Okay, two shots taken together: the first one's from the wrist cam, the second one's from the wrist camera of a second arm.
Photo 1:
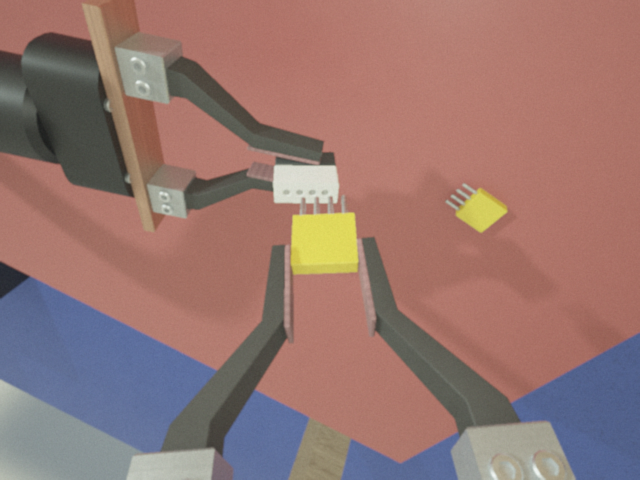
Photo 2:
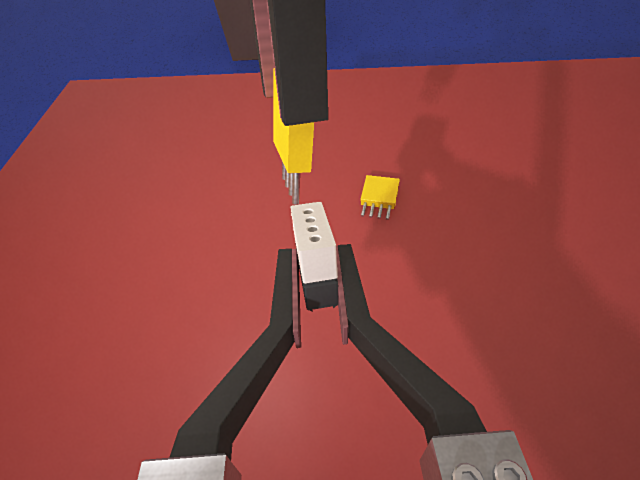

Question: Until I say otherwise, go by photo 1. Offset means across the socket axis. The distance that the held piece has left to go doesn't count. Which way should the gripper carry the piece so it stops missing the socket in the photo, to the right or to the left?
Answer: It should carry it to the left.
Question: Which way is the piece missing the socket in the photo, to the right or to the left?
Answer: It's missing it to the right.
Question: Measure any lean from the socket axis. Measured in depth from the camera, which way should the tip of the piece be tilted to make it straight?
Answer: Away from the camera
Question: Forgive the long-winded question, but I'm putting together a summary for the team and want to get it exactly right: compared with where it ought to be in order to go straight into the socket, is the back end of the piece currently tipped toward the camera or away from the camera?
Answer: Away
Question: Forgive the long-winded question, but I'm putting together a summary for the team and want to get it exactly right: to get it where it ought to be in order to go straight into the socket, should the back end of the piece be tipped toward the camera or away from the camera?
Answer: Toward
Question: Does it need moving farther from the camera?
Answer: Yes.
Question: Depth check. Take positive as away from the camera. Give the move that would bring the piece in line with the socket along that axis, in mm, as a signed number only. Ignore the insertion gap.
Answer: +4.2
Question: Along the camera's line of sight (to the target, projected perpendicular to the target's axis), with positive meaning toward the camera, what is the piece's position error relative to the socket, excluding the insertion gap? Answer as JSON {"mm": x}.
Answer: {"mm": 4.2}
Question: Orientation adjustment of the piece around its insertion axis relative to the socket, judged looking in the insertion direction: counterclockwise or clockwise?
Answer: clockwise
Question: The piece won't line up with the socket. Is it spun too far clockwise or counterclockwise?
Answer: It's spun 6° too far counterclockwise.
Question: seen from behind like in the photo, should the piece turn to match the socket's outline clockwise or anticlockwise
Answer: clockwise
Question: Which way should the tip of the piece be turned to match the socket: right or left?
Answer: Left
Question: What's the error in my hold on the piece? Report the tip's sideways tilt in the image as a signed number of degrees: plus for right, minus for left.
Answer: 3°
